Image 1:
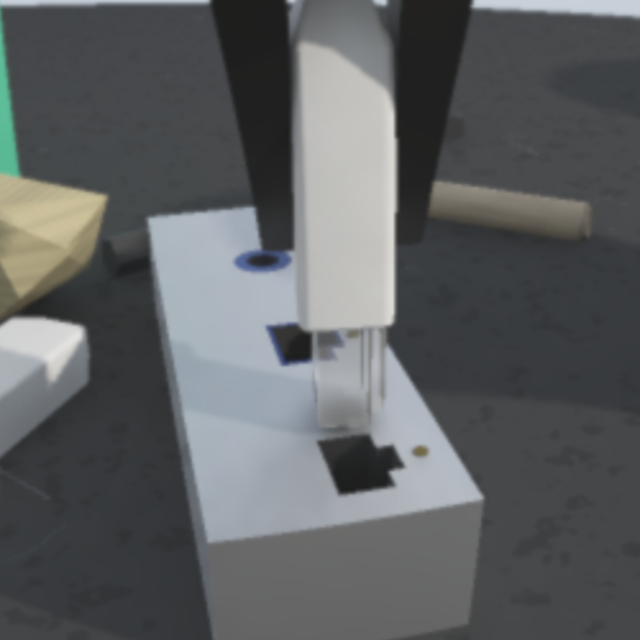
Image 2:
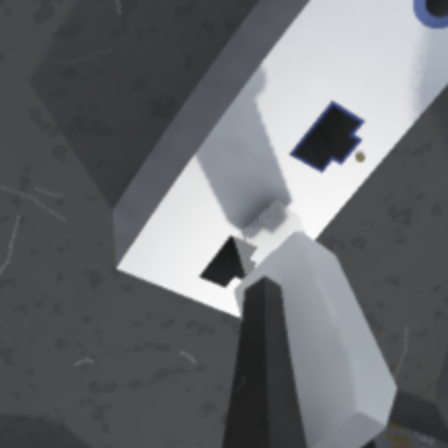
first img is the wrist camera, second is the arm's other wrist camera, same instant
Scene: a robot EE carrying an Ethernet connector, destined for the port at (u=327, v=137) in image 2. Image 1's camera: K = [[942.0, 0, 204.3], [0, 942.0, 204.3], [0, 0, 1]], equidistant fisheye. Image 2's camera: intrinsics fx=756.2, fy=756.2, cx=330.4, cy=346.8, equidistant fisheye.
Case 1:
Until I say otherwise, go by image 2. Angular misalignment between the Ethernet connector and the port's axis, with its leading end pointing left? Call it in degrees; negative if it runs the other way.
1
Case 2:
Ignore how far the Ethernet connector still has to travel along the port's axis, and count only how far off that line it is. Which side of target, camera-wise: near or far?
Far.
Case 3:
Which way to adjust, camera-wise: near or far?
Near.
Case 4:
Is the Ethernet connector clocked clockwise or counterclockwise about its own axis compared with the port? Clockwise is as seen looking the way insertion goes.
Clockwise
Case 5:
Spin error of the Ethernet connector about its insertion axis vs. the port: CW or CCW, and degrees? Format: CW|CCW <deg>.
CW 9
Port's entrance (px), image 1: (300, 342)
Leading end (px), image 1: (340, 404)
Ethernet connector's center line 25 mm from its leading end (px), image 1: (339, 226)
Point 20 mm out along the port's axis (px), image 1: (296, 219)
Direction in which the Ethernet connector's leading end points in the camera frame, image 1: [0.06, 0.95, 0.32]
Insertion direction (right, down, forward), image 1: [0.06, 0.94, 0.33]
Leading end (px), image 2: (266, 226)
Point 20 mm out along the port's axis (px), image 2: (358, 195)
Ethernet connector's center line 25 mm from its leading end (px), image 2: (297, 309)
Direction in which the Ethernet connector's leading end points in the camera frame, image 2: [-0.27, -0.68, 0.68]
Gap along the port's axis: 0.0014 m
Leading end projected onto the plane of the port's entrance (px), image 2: (265, 222)
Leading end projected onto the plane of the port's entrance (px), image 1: (340, 413)
